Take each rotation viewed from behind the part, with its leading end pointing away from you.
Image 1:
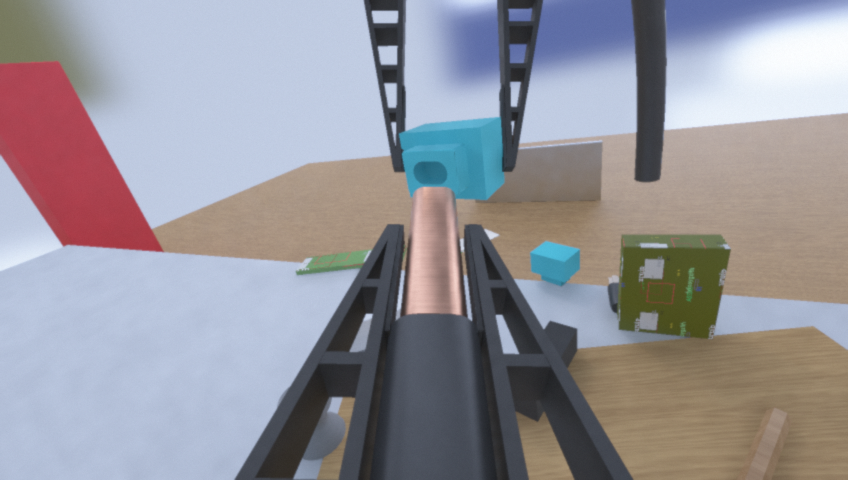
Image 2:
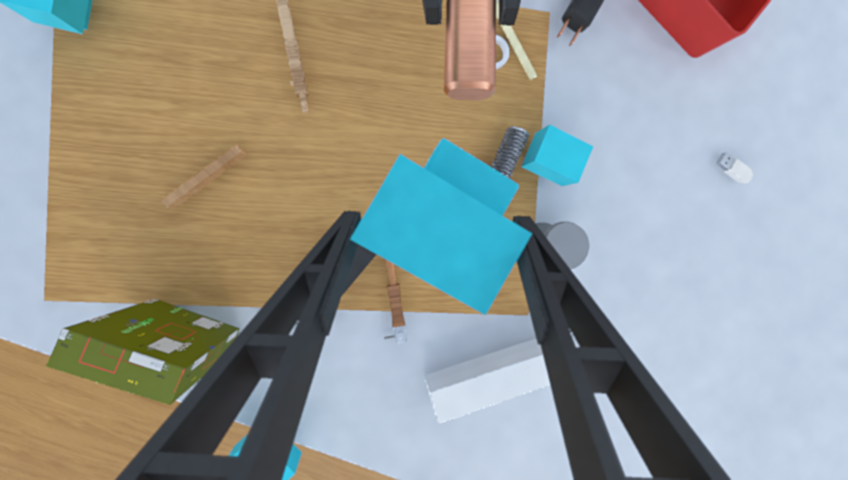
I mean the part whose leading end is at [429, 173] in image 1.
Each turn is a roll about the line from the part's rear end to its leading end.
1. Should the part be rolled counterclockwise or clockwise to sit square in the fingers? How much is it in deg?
Counterclockwise, 9 degrees
